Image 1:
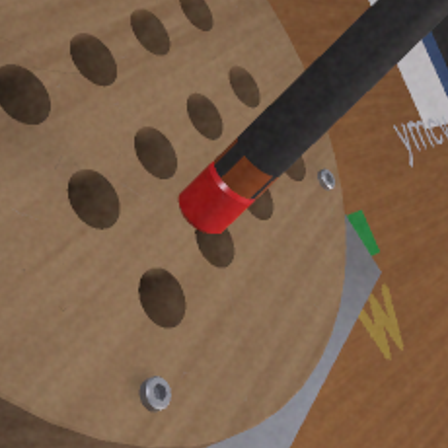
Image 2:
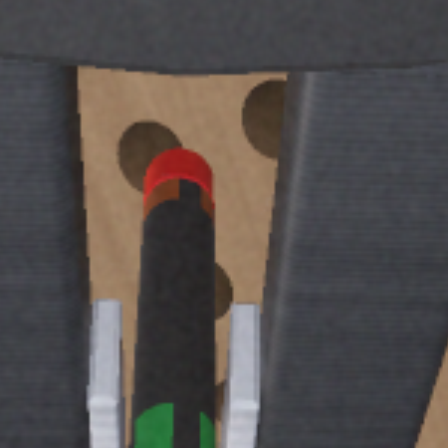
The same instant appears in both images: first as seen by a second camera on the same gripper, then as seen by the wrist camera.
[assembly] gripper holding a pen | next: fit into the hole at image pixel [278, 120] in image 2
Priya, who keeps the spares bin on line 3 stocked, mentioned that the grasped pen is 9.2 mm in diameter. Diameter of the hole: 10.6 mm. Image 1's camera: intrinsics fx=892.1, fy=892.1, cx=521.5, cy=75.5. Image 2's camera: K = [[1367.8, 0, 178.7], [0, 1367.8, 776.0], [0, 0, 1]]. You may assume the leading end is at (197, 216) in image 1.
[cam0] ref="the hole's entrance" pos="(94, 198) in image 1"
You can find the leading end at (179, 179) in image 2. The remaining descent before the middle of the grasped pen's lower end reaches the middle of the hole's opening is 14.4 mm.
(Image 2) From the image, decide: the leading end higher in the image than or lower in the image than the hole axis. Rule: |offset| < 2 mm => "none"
Lower
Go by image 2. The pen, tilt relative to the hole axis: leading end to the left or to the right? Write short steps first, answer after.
Leading end at (179, 179)
50 mm back along its center line: (174, 392)
If it were straight, that would be at (33, 356)
The difference has a component of 133.9 px to the right
At about 8.66 px/mm, that's 133.9 / 8.66 = 15.5 mm
Its rear end leans asin(15.5 / 50) = 18° that way, so its leading end points to the left
=> Left
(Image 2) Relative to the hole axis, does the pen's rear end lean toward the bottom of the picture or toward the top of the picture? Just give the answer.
Down
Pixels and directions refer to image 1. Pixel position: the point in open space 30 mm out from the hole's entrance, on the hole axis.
(241, 123)
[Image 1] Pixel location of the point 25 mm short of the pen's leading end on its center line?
(304, 112)
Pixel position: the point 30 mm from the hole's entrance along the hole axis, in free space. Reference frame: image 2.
(211, 208)
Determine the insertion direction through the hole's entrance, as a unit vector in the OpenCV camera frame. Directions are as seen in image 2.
[0.32, -0.68, 0.66]
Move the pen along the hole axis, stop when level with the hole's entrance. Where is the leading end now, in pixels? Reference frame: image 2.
(212, 139)
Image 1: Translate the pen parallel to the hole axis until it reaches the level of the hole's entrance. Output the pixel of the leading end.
(129, 249)
